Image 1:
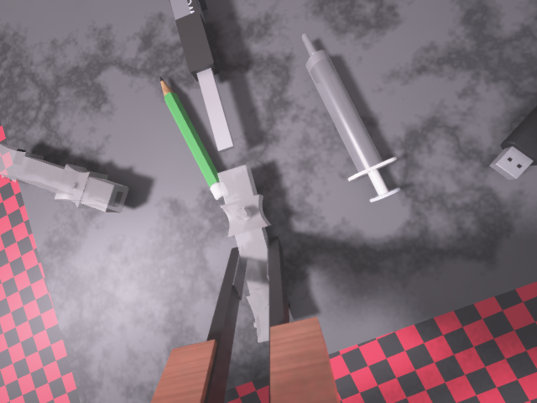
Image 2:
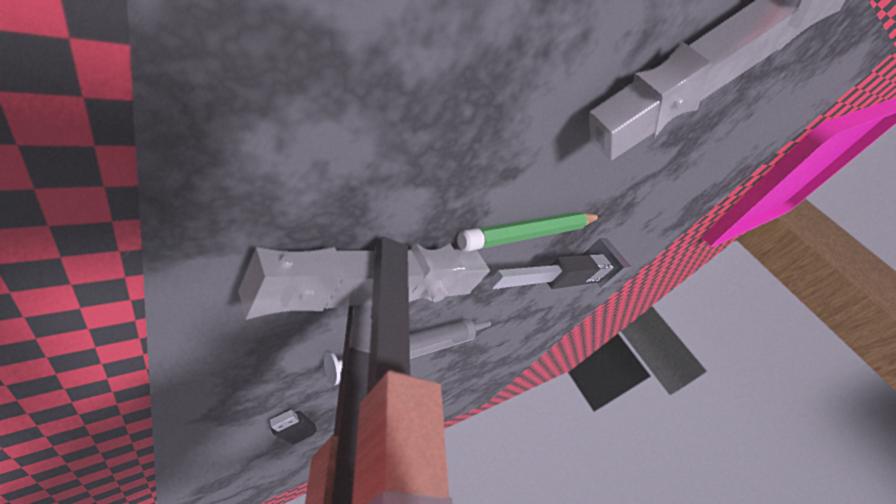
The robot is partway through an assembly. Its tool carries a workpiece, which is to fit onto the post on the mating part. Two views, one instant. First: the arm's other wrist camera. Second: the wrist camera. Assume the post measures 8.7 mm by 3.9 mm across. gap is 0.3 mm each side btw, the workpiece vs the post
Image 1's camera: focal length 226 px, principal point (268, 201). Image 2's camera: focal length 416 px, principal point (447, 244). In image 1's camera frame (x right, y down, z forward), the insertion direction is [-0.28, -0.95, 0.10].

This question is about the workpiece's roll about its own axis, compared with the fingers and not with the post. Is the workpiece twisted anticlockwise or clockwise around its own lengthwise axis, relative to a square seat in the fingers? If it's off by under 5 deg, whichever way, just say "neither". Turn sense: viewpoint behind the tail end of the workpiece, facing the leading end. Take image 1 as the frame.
neither
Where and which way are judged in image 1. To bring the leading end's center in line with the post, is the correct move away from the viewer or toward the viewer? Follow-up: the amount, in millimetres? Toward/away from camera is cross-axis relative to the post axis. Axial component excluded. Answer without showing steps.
5.0 mm toward
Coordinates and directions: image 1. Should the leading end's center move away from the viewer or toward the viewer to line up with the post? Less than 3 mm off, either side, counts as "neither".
toward
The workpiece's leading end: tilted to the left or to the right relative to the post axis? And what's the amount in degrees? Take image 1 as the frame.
1 deg right
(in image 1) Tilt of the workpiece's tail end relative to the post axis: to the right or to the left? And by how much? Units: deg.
1 deg left
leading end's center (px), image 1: (234, 170)
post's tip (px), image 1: (226, 149)
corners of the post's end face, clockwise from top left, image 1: (218, 151), (233, 145), (235, 148), (220, 153)
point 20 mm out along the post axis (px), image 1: (236, 183)
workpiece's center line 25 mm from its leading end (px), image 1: (245, 213)
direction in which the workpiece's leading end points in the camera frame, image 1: [-0.26, -0.96, 0.09]
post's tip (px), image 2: (495, 279)
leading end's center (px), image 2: (472, 271)
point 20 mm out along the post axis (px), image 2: (463, 282)
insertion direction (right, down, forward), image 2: [0.73, -0.01, 0.68]
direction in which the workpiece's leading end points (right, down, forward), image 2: [0.73, 0.01, 0.69]
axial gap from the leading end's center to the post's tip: 11.3 mm
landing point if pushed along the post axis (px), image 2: (489, 270)
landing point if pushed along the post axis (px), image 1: (229, 152)
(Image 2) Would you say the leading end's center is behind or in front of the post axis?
behind
